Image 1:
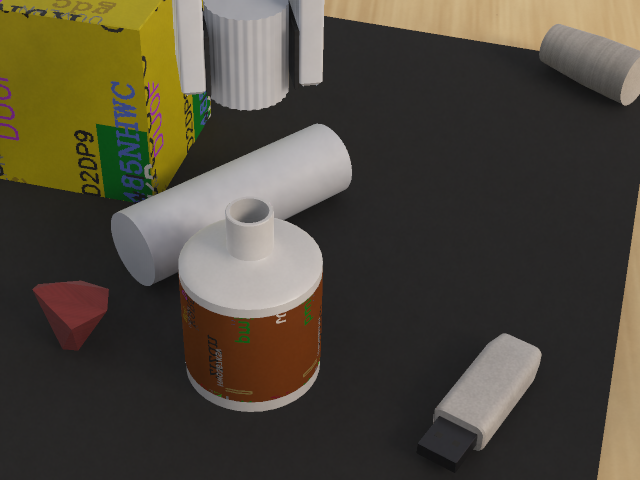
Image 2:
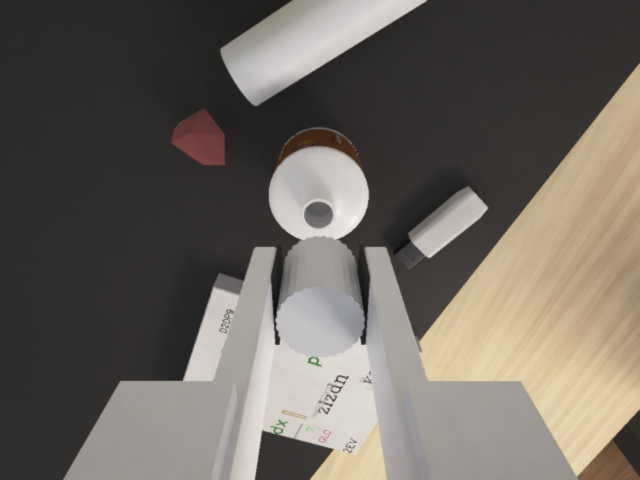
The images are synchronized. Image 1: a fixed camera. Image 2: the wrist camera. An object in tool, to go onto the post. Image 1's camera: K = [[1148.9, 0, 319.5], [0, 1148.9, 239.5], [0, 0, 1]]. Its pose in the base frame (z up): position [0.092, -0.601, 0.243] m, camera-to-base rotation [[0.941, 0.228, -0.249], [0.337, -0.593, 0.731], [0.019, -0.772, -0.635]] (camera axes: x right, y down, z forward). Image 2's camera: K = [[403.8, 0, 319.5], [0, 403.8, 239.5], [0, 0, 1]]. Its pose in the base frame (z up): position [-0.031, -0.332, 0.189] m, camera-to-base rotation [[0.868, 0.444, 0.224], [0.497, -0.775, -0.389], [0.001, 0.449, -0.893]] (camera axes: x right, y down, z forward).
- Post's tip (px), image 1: (249, 210)
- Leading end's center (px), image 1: (248, 88)
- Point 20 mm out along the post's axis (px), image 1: (247, 148)
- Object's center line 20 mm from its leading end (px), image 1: (246, 14)
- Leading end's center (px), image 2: (320, 268)
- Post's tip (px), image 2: (318, 215)
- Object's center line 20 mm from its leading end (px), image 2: (320, 312)
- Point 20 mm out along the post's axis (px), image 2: (318, 240)
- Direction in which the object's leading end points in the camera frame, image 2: [0.00, -0.45, 0.89]
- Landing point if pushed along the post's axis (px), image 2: (319, 214)
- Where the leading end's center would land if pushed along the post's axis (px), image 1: (251, 209)

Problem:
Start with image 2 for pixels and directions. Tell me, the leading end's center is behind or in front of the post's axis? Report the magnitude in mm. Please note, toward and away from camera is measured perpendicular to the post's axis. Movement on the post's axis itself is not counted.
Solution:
In front, 0.4 mm

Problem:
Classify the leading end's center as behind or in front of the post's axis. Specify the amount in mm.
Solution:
In front, 0.4 mm

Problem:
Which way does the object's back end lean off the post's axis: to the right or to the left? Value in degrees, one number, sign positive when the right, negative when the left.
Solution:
+0.1

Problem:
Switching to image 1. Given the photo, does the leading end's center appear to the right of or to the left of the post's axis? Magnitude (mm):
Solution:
Right, 0.4 mm
